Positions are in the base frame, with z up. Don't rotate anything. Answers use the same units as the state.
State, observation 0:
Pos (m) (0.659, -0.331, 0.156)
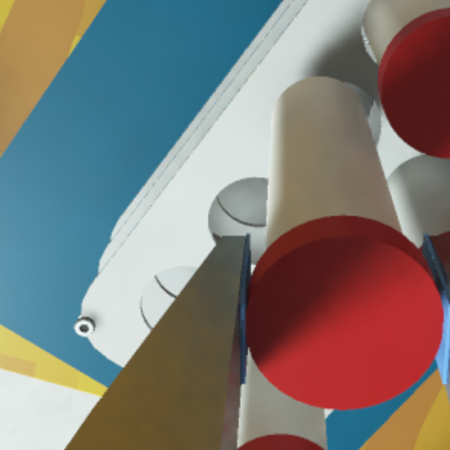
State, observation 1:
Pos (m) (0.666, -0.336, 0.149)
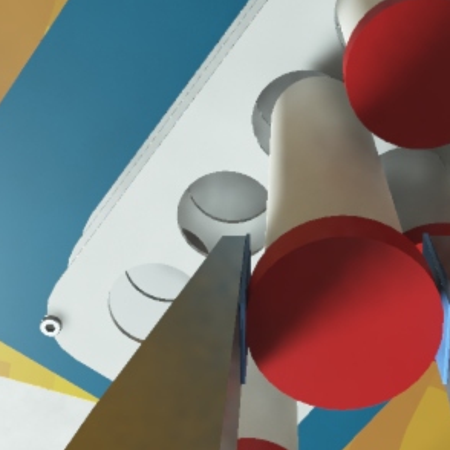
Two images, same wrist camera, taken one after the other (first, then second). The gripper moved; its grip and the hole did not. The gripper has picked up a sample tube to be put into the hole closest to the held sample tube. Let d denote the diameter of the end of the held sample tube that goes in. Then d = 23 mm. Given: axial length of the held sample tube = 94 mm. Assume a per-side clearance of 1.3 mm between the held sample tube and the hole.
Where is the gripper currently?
(0.666, -0.336, 0.149)
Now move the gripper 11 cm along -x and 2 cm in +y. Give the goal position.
(0.556, -0.316, 0.149)
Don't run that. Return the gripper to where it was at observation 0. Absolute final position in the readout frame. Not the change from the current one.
(0.659, -0.331, 0.156)
